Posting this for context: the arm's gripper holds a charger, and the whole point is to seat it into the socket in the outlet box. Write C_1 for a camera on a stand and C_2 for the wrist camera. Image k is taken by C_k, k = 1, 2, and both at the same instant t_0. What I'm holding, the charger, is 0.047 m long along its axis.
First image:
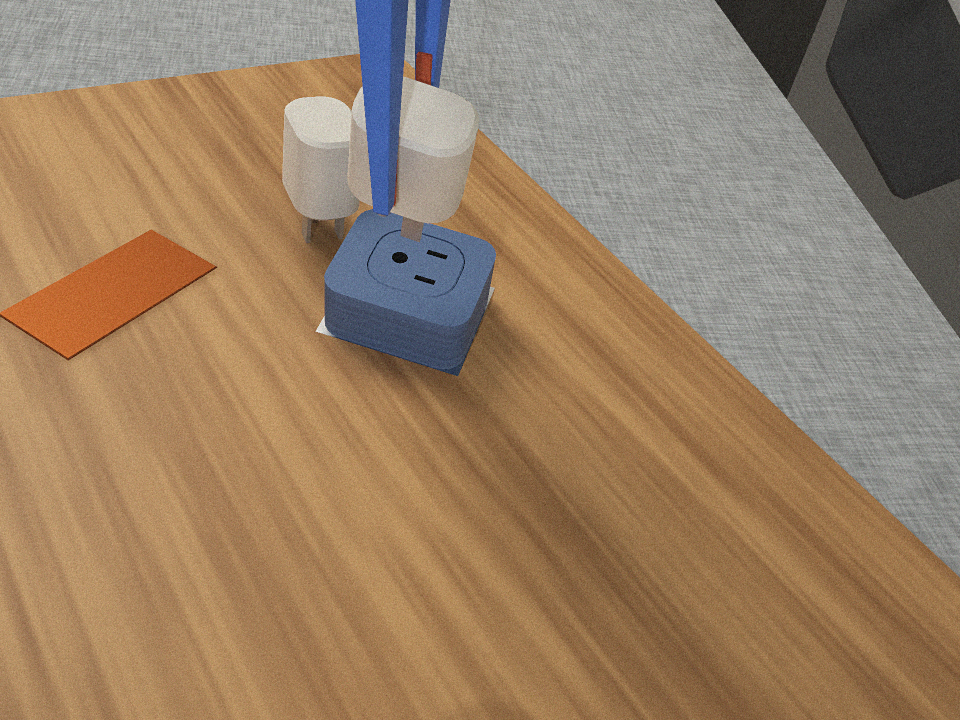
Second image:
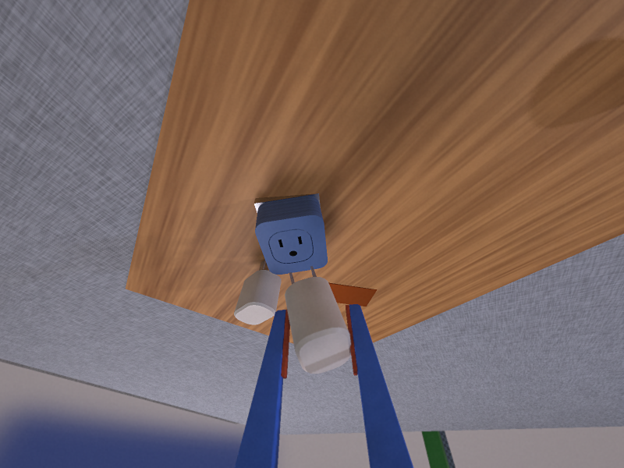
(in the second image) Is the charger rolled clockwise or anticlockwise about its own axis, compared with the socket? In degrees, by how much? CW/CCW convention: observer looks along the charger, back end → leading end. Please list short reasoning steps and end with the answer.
Across its leading end, its midline runs from (292, 281) to (314, 274)
Matched to the socket, that would run from (292, 281) to (314, 275)
So it's rolled about 2° anticlockwise
Final answer: 2 degrees anticlockwise

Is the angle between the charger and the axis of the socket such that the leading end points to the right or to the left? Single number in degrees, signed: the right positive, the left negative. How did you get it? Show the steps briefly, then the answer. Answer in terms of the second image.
Leading end at (303, 278)
30 mm back along its center line: (316, 321)
If it were straight, that would be at (308, 326)
The difference has a component of 8.2 px to the right
At about 2.0 px/mm, that's 8.2 / 2.0 = 4.1 mm
Its back end leans asin(4.1 / 30) = 8° that way, so its leading end points to the left
Final answer: -8

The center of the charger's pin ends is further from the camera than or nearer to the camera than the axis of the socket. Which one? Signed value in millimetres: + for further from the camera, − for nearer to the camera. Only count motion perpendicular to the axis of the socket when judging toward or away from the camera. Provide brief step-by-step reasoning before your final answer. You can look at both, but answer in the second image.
The second image: leading end at (303, 278), socket at (291, 247)
The first image: leading end at (401, 217), socket at (416, 262)
Let g be the gap along the axis, d the offset away from the second image's camera, and s the offset to the right in the second image
s ≈ 5.9 mm
In the second image it looks 18.9 mm out along the axis: 0.7 g + 0.72 d - 0.02 s = 18.9
In the first image it looks -6.0 mm across the axis (right is positive): -0.93 d - 0.37 s = -6.0
Solving: g = 22.9 mm, d = 4.1 mm
Final answer: 4.1

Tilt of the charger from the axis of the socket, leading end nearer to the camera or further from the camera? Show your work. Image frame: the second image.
Leading end at (303, 278)
30 mm back along its center line: (316, 321)
If it were straight, that would be at (308, 326)
The difference has a component of 3.1 px nearer to the camera
At about 0.98 px/mm, that's 3.1 / 0.98 = 3.2 mm
Its back end leans asin(3.2 / 30) = 6° that way, so its leading end points further from the camera
Final answer: further
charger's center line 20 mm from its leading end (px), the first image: (407, 175)
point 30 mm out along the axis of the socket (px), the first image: (423, 194)
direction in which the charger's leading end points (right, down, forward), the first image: [-0.16, 0.49, 0.86]
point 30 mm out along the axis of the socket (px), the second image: (293, 284)
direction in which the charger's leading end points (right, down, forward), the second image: [-0.24, -0.55, 0.80]
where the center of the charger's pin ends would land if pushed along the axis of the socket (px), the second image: (300, 251)
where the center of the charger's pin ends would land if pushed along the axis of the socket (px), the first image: (397, 269)

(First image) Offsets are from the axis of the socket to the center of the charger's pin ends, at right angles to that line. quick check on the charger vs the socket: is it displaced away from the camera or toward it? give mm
toward the camera, 3.8 mm
